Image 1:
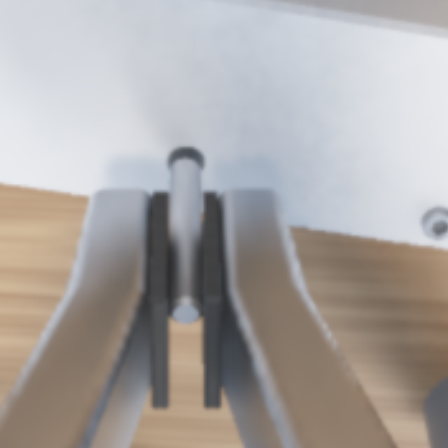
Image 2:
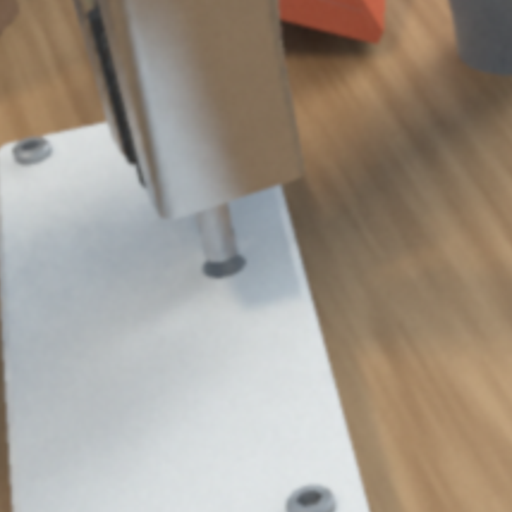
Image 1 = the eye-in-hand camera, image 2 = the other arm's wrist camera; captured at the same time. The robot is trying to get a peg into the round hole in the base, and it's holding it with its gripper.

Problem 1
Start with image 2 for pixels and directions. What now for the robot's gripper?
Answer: It's lined up and straight, so push it straight in.
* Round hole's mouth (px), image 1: (186, 162)
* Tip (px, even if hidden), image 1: (185, 168)
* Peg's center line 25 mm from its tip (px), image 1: (185, 301)
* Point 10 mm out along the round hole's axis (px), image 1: (186, 209)
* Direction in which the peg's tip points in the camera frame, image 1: [0.00, -0.46, 0.89]
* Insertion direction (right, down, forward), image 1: [0.00, -0.46, 0.89]
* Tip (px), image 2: (222, 256)
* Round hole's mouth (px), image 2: (224, 265)
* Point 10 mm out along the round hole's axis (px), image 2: (206, 193)
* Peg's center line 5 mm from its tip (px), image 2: (213, 220)
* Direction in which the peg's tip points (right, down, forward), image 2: [0.11, 0.80, 0.59]
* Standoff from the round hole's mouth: 1.3 mm
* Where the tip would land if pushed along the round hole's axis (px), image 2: (224, 265)
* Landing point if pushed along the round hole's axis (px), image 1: (185, 162)
